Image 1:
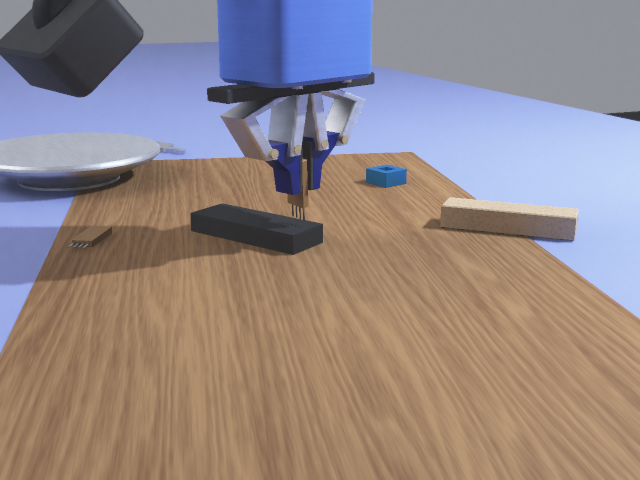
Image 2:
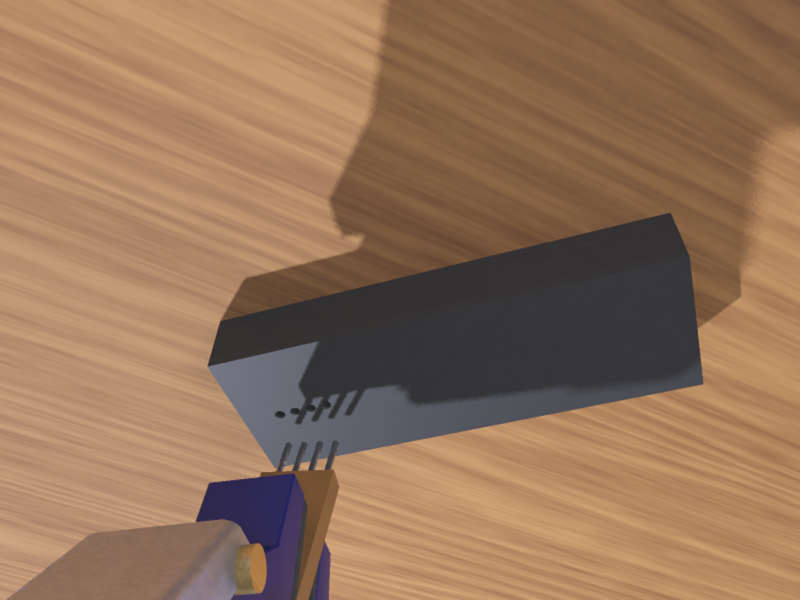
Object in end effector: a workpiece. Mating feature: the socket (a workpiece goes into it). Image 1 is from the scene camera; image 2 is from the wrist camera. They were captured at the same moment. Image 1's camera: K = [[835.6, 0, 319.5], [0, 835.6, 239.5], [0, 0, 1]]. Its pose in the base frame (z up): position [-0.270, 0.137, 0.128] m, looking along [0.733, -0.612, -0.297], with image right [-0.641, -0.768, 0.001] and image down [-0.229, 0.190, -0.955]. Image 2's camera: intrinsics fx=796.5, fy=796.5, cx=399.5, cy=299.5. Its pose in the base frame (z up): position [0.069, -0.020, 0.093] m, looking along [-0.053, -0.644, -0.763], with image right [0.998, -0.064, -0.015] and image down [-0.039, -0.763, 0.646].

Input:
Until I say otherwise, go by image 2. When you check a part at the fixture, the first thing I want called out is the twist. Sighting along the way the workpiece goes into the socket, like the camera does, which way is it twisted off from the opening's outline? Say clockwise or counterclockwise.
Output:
clockwise
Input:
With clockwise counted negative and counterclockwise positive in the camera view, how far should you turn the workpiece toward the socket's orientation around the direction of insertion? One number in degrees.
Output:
+7°
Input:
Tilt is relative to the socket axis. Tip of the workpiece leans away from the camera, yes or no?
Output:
Yes
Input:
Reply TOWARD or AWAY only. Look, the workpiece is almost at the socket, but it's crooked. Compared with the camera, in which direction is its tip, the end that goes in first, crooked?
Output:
AWAY
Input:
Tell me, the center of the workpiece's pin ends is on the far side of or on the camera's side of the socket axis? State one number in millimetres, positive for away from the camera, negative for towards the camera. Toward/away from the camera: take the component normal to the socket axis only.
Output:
4.1
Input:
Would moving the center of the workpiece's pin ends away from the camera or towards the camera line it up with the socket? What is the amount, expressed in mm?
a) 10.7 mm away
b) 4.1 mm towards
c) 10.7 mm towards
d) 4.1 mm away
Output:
b
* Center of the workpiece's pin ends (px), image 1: (298, 218)
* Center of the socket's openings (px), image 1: (293, 225)
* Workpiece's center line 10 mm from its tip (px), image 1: (297, 200)
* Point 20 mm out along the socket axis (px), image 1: (292, 187)
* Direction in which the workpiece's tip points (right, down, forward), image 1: [0.03, 0.89, 0.46]
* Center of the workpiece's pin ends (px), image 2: (312, 443)
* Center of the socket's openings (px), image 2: (302, 409)
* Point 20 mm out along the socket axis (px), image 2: (286, 521)
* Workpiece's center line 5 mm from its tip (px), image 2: (304, 466)
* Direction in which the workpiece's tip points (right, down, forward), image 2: [0.14, -0.54, 0.83]
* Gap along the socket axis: 3.0 mm
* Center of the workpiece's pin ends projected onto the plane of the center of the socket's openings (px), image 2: (314, 428)
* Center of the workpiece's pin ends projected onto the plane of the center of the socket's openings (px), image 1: (298, 223)
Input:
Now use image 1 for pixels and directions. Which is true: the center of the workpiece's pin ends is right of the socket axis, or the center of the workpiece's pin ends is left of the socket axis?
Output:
Right
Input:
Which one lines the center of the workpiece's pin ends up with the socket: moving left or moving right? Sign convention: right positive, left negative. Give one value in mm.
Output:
-2.8
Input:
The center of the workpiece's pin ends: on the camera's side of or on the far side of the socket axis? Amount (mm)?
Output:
Far side, 3.7 mm
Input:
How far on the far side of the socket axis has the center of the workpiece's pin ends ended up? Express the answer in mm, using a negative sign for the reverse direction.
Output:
3.7
